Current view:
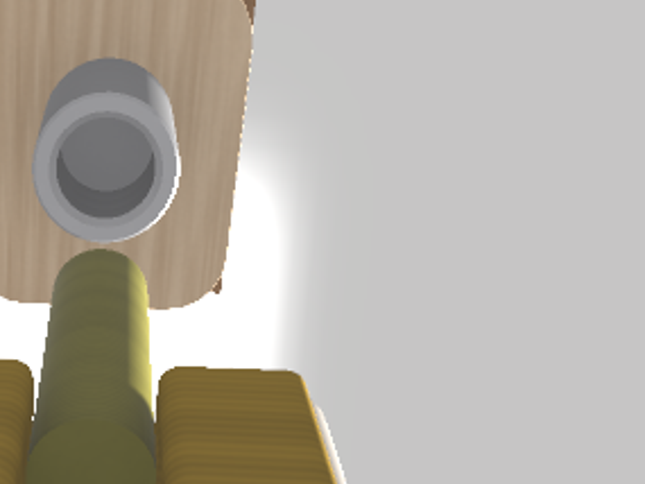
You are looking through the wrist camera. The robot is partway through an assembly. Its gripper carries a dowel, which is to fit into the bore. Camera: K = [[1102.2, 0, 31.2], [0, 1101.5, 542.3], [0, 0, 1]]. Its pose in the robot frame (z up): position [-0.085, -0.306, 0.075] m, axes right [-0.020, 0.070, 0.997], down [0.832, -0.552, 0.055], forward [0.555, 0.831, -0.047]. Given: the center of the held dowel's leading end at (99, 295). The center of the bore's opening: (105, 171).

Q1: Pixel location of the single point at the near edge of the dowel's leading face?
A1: (102, 249)
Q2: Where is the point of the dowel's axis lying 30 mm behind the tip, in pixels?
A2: (92, 437)
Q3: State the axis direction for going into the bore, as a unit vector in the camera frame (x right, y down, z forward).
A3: [0.07, -0.55, 0.83]
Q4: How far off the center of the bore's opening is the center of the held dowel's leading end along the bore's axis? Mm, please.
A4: Unclear when looking along the axis: about 25 to 40 mm. A side view would help.
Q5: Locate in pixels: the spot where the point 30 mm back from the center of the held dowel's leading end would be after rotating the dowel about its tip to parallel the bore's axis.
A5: (92, 437)
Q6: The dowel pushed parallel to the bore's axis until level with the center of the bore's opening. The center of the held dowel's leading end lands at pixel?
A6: (104, 198)
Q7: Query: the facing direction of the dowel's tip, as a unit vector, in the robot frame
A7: [0.00, 1.00, 0.00]
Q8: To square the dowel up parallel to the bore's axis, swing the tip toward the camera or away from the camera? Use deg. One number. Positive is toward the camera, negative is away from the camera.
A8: 0.0
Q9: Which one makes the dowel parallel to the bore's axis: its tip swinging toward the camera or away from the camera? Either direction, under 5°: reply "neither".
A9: neither
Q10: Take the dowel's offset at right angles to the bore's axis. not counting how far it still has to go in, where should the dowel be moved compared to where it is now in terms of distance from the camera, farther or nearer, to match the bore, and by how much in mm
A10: nearer, 3 mm
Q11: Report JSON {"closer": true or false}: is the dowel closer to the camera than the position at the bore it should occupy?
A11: {"closer": false}
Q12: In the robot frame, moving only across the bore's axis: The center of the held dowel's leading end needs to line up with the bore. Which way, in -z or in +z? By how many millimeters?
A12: 0 mm
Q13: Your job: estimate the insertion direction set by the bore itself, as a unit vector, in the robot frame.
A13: [0.00, 1.00, 0.00]
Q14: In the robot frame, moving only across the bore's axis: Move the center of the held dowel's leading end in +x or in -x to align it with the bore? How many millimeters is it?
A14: -x, 3 mm
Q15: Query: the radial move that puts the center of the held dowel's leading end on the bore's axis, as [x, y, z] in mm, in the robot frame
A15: [-3.4, 0.0, -0.1]
